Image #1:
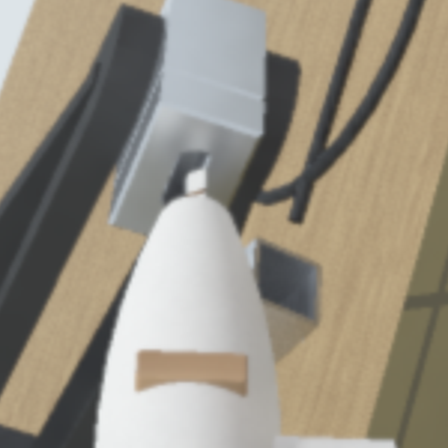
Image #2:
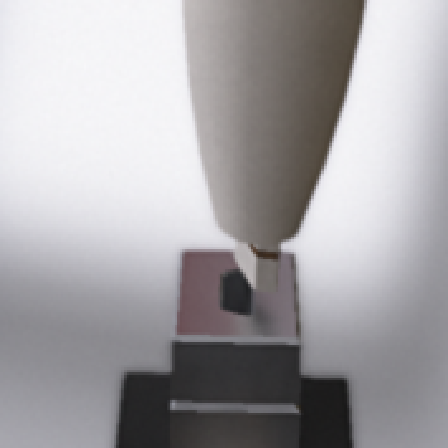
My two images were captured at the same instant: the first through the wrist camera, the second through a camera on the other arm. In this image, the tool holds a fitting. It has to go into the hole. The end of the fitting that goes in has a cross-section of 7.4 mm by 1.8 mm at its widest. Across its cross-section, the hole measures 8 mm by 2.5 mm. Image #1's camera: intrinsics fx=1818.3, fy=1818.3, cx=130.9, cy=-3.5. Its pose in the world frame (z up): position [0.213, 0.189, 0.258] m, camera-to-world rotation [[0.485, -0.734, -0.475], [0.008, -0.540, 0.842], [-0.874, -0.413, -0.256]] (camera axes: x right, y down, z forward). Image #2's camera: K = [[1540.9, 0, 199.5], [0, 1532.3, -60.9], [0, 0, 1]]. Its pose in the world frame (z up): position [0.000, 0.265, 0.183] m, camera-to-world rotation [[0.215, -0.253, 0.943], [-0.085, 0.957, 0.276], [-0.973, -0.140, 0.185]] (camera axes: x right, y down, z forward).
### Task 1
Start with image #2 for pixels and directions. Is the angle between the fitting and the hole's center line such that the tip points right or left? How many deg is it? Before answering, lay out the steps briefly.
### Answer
Tip at [253, 273]
20 mm back along its center line: [268, 55]
If it were straight, that would be at [258, 51]
The difference has a component of 10.7 px right
At about 12.29 px/mm, that's 10.7 / 12.29 = 0.9 mm
Its rear end leans asin(0.9 / 20) = 3° that way, so its tip points left
Final answer: 3° left
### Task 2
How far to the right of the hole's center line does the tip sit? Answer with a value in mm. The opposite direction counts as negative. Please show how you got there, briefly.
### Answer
Tip at [253, 273], hole at [236, 290]
Gap along the axis ≈ 1.7 mm
Pushed straight in, it lands at [253, 290]
Its miss has a component of 16.4 px right
Scale that way ≈ 11.72 px/mm
Offset = 16.4 / 11.72 = 1.4 mm
Final answer: 1.4
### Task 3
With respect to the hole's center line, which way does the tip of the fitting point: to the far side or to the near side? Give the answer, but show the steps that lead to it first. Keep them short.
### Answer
If it were straight, the fitting would be seen about 63° from end-on
It's seen about 60° from end-on
Its rear end leans 63 - 60 = 3° to the near side, so its tip points to the far side
Final answer: far side
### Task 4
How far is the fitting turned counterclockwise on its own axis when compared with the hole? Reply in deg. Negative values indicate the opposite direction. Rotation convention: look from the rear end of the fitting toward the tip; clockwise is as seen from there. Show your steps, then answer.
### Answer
Across its tip, its midline runs from [243, 274] to [264, 272]
Matched to the hole, that would run from [242, 272] to [264, 273]
So it's rolled about 18° counterclockwise
Final answer: 18
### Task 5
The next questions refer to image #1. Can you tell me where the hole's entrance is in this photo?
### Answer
[183, 181]
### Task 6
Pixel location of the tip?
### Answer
[196, 196]
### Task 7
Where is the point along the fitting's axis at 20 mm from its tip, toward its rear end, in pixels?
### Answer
[191, 341]
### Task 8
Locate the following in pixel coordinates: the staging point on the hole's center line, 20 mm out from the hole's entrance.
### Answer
[171, 315]
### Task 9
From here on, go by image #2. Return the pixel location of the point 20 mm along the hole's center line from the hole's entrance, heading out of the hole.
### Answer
[240, 70]
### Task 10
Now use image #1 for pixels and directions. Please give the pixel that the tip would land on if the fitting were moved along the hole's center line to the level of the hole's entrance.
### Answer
[197, 186]
